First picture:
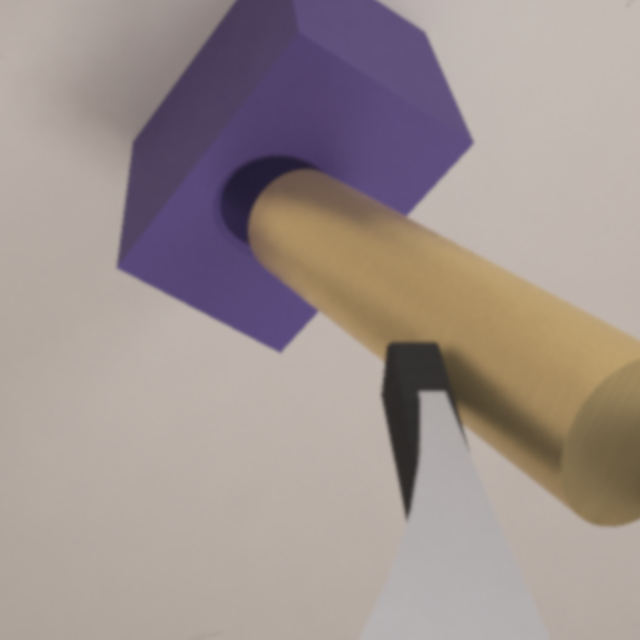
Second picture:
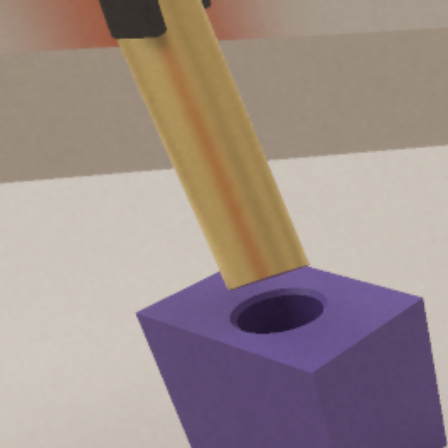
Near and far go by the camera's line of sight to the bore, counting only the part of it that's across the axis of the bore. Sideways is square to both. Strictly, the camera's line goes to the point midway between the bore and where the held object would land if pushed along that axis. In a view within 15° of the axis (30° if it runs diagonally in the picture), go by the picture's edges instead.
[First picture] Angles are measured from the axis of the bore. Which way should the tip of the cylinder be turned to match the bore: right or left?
Right
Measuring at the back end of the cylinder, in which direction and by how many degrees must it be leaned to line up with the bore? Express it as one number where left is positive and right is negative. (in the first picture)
+23.8°
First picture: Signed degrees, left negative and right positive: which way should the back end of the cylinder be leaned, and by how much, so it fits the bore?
-23.8°
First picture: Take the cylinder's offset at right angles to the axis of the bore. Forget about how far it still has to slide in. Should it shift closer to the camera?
No
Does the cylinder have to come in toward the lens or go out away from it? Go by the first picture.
out
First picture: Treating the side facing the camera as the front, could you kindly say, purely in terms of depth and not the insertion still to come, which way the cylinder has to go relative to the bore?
Toward the back
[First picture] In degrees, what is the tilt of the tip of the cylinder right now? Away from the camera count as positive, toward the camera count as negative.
+13.2°
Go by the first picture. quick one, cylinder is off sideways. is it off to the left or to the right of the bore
to the right
